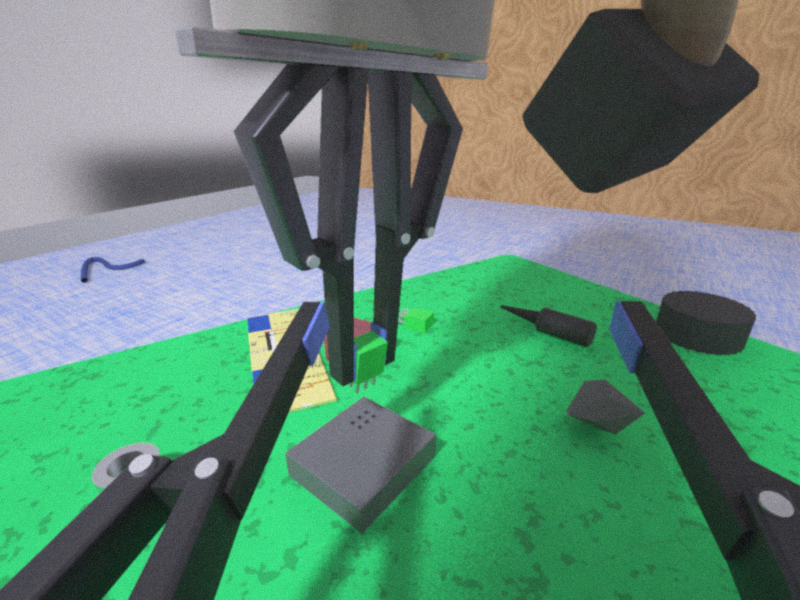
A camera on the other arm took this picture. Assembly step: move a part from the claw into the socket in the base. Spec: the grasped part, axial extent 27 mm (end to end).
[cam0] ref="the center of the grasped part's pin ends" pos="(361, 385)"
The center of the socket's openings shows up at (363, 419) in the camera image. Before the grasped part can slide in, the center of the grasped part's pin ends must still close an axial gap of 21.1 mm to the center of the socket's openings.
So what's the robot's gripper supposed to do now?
Tilt the part's top 6.7° to the left and 7.1° away from the viewer, pivoting on its leading end. Roll it 8.5° anticlockwise, as seen from its top. Then push it straight in.
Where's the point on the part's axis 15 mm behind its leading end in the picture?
(364, 361)
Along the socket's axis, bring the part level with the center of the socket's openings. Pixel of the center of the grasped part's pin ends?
(364, 419)
